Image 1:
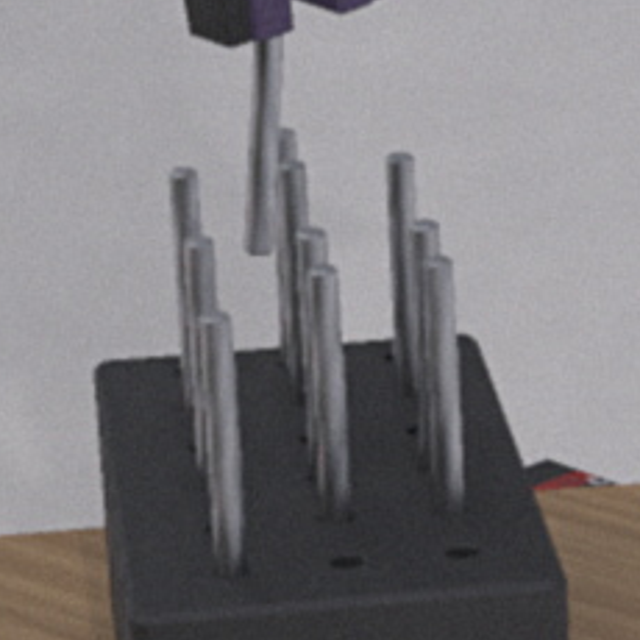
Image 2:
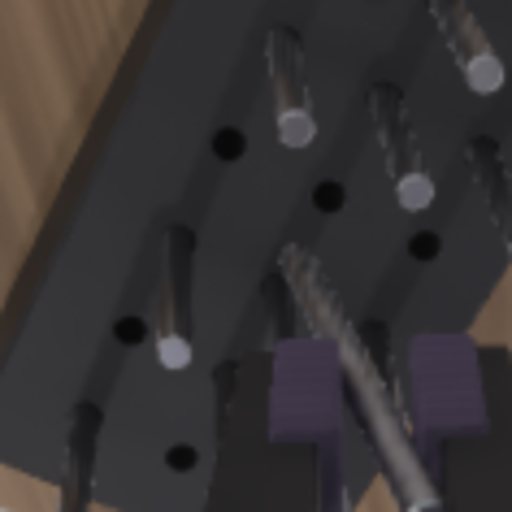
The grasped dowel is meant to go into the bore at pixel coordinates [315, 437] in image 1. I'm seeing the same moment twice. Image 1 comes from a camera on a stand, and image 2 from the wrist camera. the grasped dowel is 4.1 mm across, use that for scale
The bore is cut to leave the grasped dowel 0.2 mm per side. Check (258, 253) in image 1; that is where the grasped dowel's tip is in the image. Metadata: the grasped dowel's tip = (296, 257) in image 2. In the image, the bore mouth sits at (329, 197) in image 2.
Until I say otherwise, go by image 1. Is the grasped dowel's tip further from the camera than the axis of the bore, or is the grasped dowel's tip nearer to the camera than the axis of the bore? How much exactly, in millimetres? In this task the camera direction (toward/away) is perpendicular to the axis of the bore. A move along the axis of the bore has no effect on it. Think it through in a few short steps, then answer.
Image 1: leading end at (258, 253), bore at (315, 437)
Image 2: leading end at (296, 257), bore at (329, 197)
Let g be the gap along the axis, d the offset away from image 1's camera, and s the offset to the right in image 1
s ≈ -6.3 mm
In image 1 it looks 25.5 mm out along the axis: 0.93 g + 0.36 d = 25.5
In image 2 it looks 6.2 mm out along the axis: 0.35 g - 0.69 d + 0.64 s = 6.2
Solving: g = 27.7 mm, d = -0.8 mm
=> nearer, 0.8 mm
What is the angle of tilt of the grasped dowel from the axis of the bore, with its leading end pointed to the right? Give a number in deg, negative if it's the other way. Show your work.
Leading end at (258, 253)
20 mm back along its center line: (265, 110)
If it were straight, that would be at (249, 113)
The difference has a component of 16.0 px to the right
At about 7.44 px/mm, that's 16.0 / 7.44 = 2.2 mm
Its rear end leans asin(2.2 / 20) = 6° that way, so its leading end points to the left
=> -6
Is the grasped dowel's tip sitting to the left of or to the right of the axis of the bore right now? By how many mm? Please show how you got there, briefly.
Leading end at (258, 253), bore at (315, 437)
Gap along the axis ≈ 27.7 mm
Pushed straight in, it lands at (269, 442)
Its miss has a component of 45.5 px to the left
Scale that way ≈ 7.21 px/mm
Offset = 45.5 / 7.21 = 6.3 mm
=> left, 6.3 mm
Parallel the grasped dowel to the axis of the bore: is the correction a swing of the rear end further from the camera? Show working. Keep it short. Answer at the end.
If it were straight, the grasped dowel would be seen about 71° from end-on
It's seen about 76° from end-on
Its rear end leans 76 - 71 = 5° further from the camera, so its leading end points nearer to the camera
=> no
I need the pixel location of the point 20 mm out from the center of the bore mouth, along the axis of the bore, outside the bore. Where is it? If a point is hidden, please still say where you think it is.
(307, 302)
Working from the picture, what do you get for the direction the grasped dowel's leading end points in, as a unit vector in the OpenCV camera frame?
[-0.08, 0.95, 0.31]
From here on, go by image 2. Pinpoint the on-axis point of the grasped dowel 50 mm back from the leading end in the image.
(396, 455)
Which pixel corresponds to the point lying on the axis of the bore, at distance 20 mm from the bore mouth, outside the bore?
(340, 253)
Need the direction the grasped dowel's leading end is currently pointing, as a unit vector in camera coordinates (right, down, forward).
[-0.27, -0.51, 0.82]
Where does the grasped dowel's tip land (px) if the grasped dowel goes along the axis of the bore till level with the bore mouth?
(286, 178)
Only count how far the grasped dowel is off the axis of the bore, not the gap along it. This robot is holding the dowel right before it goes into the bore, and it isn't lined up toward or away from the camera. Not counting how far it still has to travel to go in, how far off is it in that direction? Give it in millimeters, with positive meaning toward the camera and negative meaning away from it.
+3.5 mm
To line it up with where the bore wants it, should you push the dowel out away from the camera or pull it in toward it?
Push out
